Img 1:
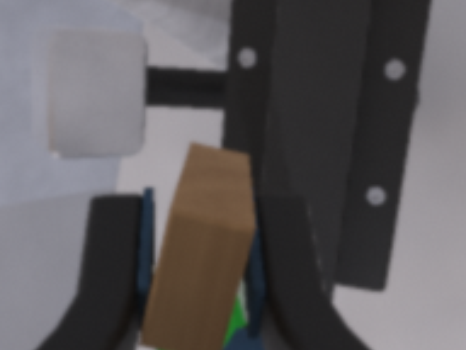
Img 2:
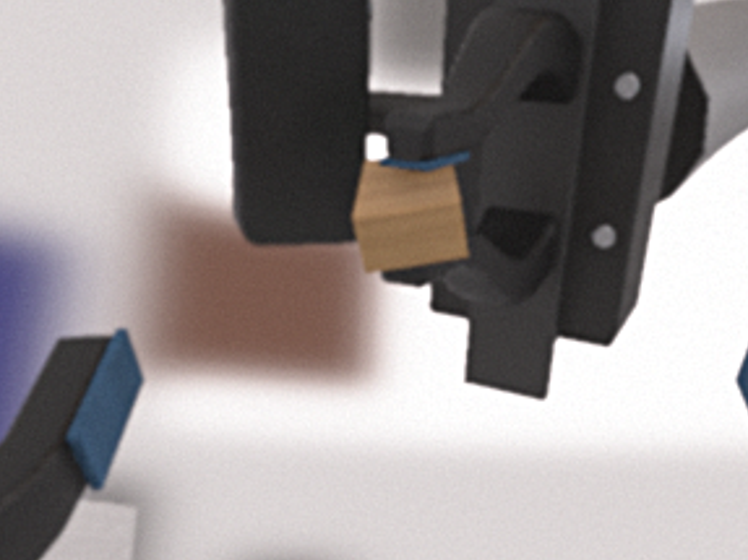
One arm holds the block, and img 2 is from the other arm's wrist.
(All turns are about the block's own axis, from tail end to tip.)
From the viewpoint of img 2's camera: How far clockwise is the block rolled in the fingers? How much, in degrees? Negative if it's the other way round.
-13
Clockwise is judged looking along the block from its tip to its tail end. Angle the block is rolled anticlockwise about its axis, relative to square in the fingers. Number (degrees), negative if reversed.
13
